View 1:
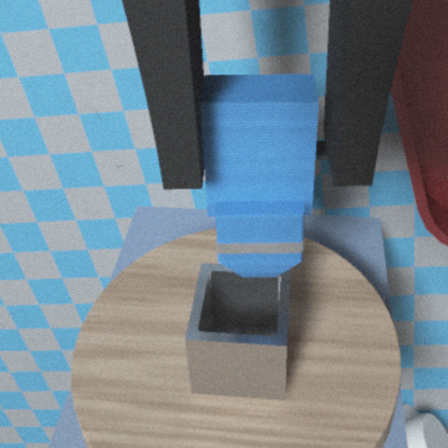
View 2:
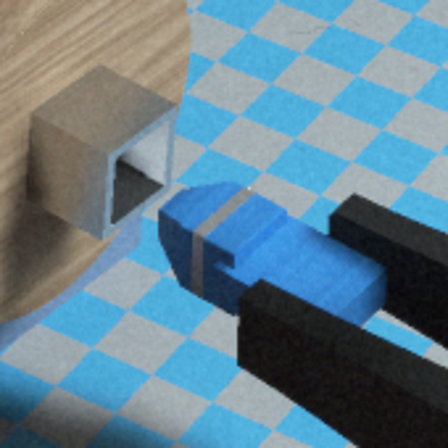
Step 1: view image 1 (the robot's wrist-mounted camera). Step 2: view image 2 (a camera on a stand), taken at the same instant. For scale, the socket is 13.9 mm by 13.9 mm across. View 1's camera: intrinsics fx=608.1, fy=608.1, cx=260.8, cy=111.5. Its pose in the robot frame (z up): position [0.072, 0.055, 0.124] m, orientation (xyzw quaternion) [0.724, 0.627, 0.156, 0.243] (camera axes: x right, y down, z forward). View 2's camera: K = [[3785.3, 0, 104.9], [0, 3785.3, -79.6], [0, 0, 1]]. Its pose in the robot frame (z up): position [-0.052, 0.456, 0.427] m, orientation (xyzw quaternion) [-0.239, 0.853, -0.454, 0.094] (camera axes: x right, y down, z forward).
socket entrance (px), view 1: [241, 301]
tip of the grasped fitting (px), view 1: [259, 263]
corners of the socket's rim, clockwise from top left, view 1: [209, 270], [280, 274], [276, 336], [197, 331]
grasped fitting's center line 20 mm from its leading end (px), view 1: [259, 175]
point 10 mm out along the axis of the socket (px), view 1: [239, 263]
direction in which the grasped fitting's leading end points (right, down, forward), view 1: [0.00, 0.83, 0.55]
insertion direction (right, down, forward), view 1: [0.01, 0.84, 0.55]
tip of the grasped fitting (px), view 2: [170, 213]
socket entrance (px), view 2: [140, 172]
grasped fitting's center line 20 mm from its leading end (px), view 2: [270, 268]
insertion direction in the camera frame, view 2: [-0.78, -0.39, 0.49]
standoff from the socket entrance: 8.9 mm
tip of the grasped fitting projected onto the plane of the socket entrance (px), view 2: [126, 189]
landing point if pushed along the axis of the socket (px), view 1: [259, 296]
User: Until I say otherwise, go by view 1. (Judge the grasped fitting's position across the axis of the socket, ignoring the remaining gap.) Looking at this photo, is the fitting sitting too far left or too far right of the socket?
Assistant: It's sitting too far right.
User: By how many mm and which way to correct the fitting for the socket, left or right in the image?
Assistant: 3.5 mm left
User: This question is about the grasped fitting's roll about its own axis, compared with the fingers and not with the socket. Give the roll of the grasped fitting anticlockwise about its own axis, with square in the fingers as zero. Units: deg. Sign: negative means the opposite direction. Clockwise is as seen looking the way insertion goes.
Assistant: 0.0
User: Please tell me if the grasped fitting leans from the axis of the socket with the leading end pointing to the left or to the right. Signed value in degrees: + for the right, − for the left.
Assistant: -0.5
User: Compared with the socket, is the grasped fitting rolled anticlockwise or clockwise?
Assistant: anticlockwise
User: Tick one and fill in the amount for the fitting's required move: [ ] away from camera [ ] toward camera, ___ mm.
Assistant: Toward camera, 1.0 mm
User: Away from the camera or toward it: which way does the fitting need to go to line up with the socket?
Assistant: toward
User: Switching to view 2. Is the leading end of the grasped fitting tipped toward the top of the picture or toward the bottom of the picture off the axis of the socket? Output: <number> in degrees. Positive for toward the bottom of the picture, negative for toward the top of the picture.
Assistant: -0.2
